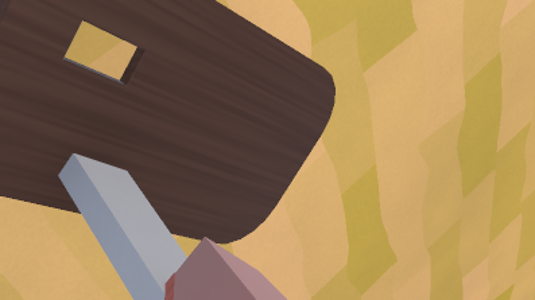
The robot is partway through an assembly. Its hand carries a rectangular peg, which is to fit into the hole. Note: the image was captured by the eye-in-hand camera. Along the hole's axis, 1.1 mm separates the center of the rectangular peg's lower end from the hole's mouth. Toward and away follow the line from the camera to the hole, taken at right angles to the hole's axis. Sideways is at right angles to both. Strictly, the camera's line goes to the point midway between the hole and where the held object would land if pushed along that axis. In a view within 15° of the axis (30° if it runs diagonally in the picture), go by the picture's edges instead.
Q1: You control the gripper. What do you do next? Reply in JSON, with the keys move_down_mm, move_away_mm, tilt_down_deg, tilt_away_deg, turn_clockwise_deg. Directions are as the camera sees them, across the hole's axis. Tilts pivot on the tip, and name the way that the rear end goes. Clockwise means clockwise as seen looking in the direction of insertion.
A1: {"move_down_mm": -12.0, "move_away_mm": -9.8, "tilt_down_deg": -9, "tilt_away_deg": 1, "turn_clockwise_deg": 0}
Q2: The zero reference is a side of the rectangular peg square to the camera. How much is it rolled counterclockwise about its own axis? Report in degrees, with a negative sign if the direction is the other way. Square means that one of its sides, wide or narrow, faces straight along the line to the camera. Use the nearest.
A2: 30.1
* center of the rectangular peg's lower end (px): (93, 173)
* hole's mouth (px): (106, 55)
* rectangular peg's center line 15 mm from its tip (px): (144, 250)
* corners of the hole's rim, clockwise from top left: (83, 21), (145, 51), (127, 86), (64, 59)
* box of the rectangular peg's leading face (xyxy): [58, 152, 126, 191]
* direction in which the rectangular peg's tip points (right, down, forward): [-0.46, -0.68, 0.58]
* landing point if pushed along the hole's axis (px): (88, 168)
